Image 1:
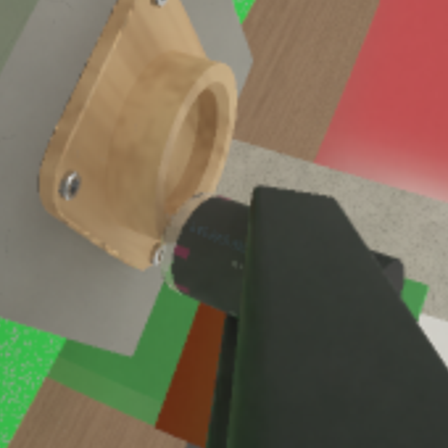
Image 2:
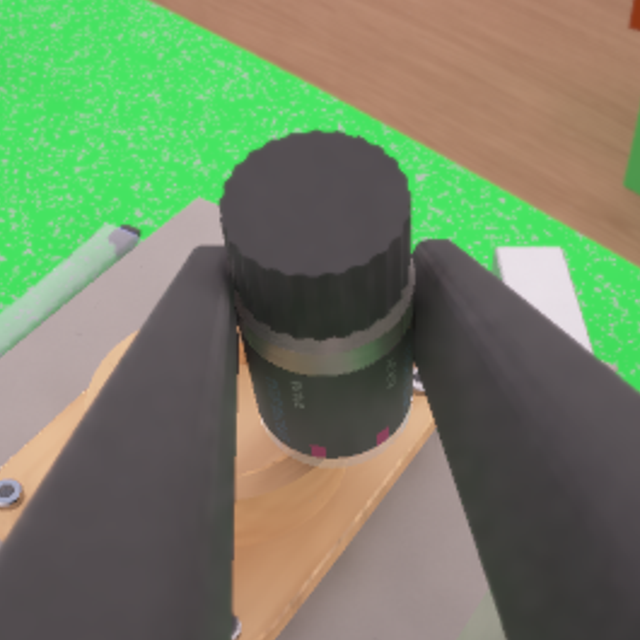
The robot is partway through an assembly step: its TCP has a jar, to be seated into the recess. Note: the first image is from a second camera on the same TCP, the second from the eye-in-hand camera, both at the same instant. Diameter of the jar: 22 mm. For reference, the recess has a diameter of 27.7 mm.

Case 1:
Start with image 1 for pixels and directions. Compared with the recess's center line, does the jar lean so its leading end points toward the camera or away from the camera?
away

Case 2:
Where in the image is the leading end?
[186, 238]

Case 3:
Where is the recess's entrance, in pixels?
[199, 154]

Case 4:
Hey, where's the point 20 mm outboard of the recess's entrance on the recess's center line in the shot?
[288, 182]

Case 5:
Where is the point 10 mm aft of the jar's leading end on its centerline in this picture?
[225, 254]

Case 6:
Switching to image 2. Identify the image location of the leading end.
[335, 405]

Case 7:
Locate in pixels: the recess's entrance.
[217, 396]

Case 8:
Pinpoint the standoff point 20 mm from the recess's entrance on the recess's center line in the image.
[209, 293]

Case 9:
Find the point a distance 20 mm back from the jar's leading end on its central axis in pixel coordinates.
[327, 328]

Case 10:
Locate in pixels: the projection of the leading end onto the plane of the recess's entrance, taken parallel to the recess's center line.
[335, 416]

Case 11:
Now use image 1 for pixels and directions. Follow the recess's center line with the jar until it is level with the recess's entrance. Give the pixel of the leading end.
[176, 235]

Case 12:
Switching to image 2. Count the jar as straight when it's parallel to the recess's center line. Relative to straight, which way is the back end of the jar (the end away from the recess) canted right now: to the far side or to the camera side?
Camera side

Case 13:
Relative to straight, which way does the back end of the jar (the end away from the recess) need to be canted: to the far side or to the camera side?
Far side
